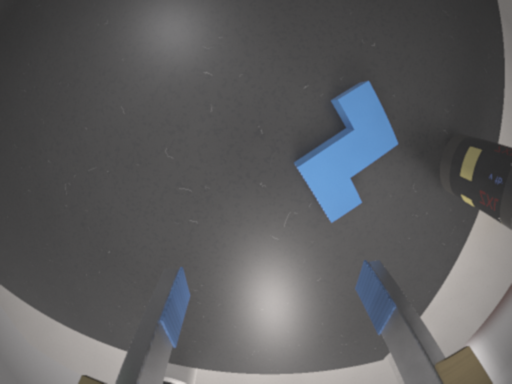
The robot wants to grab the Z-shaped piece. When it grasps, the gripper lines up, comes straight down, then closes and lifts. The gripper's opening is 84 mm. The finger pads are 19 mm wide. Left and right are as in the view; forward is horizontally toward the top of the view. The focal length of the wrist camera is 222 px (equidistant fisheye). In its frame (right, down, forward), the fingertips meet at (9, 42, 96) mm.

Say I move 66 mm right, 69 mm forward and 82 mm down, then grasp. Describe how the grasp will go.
It's held firmly, and lifts cleanly.

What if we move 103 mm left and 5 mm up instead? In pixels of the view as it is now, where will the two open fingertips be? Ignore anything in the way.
(42, 262) and (146, 283)

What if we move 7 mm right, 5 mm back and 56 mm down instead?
(217, 232) and (335, 228)

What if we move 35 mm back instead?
(198, 324) and (343, 318)

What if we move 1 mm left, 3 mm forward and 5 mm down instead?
(185, 269) and (354, 263)

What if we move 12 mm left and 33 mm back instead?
(178, 320) and (325, 318)

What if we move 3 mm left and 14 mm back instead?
(185, 300) and (346, 294)

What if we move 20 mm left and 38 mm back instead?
(167, 324) and (310, 325)
